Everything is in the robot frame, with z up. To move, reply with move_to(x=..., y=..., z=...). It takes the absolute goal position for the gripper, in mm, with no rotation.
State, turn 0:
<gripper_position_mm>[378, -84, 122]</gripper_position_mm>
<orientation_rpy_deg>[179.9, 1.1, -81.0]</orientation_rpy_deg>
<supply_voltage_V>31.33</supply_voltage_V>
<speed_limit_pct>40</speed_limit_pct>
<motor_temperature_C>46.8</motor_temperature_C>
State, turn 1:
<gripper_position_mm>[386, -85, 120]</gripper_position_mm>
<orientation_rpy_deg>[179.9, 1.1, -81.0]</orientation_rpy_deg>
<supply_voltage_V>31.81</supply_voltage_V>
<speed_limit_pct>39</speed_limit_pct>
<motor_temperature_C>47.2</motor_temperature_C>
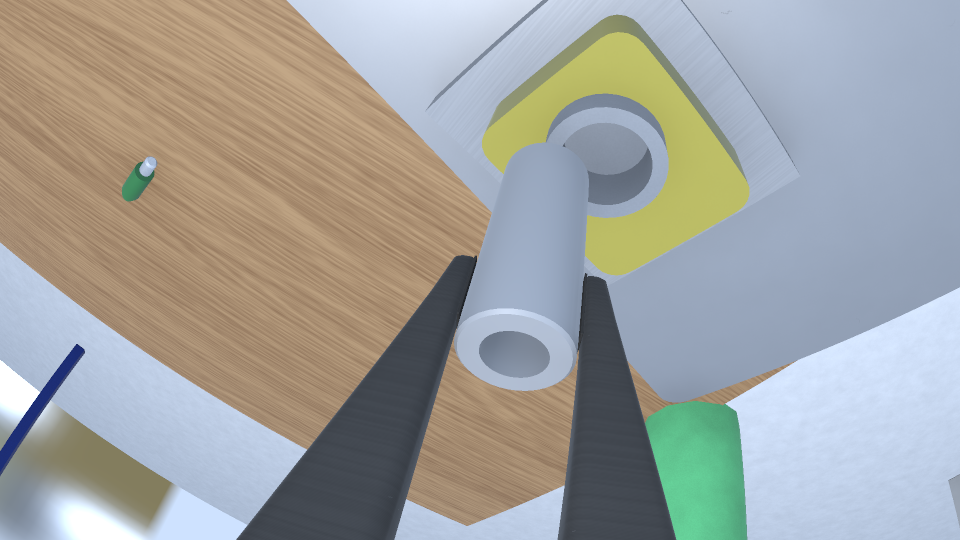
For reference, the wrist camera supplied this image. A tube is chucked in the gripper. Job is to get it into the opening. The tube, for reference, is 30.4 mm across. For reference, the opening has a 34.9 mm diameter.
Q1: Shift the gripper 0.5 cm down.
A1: move_to(x=386, y=-85, z=115)
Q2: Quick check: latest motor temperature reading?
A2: 47.2 C
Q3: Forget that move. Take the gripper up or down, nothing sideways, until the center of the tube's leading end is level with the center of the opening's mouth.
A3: move_to(x=386, y=-85, z=110)
